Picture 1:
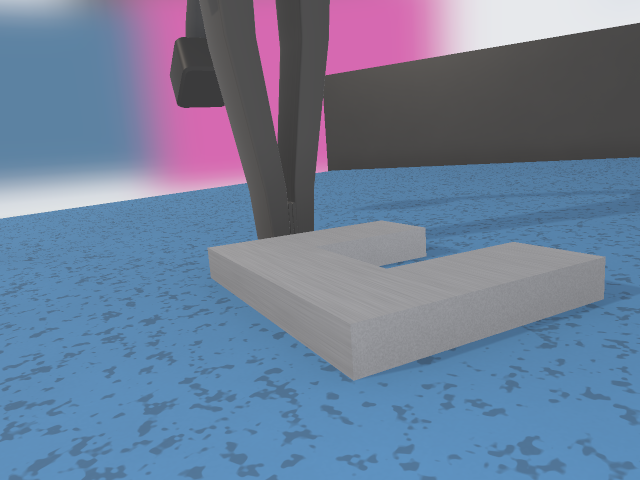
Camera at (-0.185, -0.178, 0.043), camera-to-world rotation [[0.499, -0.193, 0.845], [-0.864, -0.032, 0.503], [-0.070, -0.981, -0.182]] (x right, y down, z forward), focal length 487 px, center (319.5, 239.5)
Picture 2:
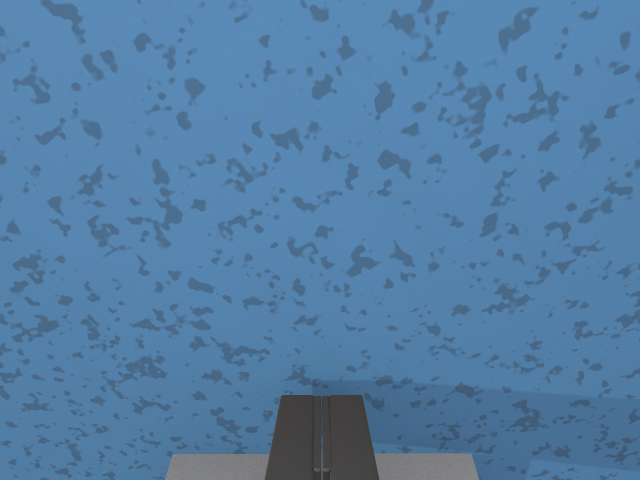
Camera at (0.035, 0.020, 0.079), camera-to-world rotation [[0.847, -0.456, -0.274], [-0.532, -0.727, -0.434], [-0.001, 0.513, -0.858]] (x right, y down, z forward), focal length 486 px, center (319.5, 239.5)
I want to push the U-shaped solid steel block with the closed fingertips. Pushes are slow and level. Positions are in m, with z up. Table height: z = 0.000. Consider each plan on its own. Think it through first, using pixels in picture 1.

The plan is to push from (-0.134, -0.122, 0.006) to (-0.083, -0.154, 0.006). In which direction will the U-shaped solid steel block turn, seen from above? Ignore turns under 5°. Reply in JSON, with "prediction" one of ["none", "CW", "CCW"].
Center of mass: (359, 272)
Path: (193, 399) to (470, 318)
Looking along the push, its line passes 0.049 m right of the center of mass.
Pushing on the right turns it counterclockwise.
Answer: {"prediction": "CCW"}

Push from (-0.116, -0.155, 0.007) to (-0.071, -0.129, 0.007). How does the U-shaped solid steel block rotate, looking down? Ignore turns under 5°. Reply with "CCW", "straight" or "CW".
Center of mass: (359, 272)
Path: (431, 380) to (384, 288)
Looking along the push, its line passes 0.004 m right of the center of mass.
That leaves almost no lever to turn it.
Answer: straight

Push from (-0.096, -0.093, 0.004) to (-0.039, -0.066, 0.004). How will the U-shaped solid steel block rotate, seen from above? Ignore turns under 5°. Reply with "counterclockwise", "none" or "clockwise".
Center of mass: (359, 272)
Path: (215, 313) to (265, 258)
Looking along the push, its line passes 0.037 m left of the center of mass.
Pushing on the left turns it clockwise.
Answer: clockwise
